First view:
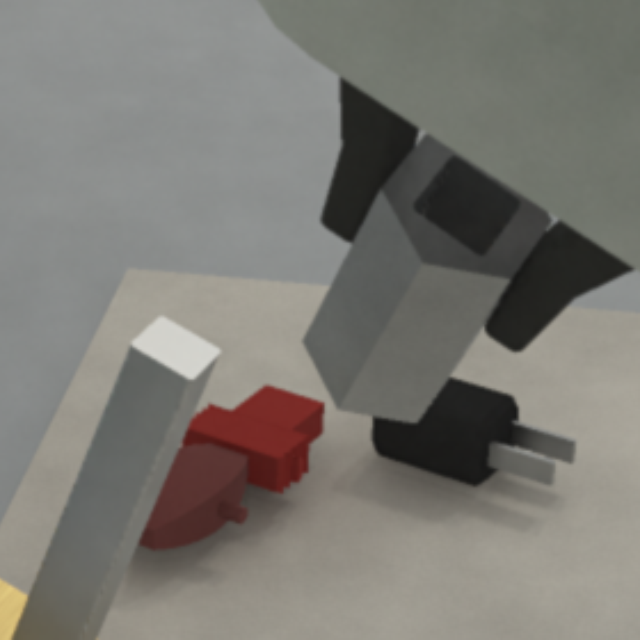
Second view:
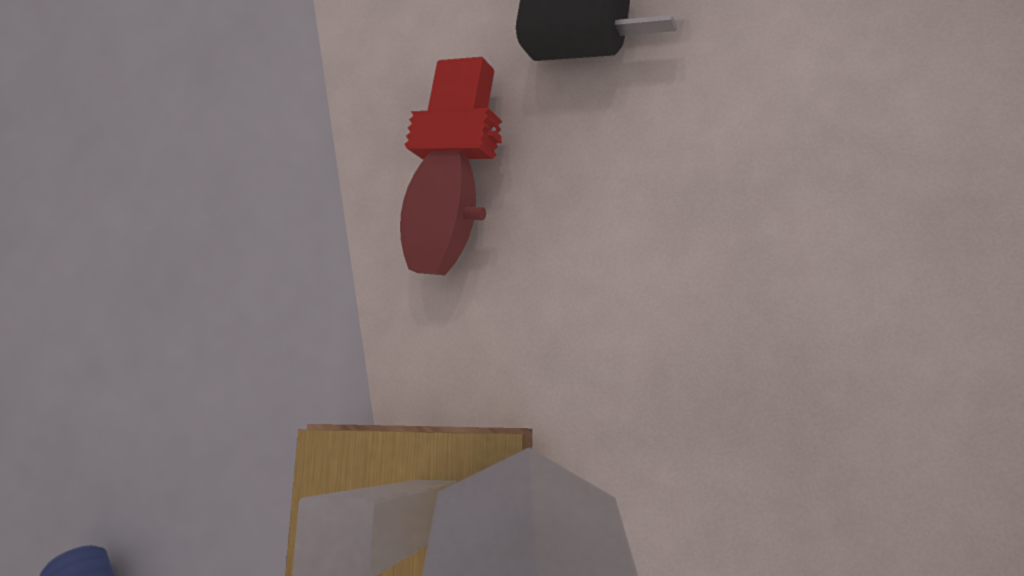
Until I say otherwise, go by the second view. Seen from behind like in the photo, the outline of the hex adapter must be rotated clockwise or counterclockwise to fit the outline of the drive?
counterclockwise
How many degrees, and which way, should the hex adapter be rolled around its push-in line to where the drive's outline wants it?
2° counterclockwise.
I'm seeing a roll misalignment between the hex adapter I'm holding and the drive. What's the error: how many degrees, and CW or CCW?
2° CW
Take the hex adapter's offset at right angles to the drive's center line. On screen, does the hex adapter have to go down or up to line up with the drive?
Down
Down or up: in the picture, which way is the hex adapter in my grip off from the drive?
up
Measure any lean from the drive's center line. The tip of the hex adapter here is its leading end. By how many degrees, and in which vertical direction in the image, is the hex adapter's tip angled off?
26° up
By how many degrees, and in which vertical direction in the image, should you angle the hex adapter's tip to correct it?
26° down
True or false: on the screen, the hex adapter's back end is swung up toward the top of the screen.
False
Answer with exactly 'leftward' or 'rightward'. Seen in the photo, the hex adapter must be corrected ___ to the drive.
leftward
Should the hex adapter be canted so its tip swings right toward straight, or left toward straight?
Right
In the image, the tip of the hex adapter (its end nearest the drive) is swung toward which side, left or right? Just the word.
left
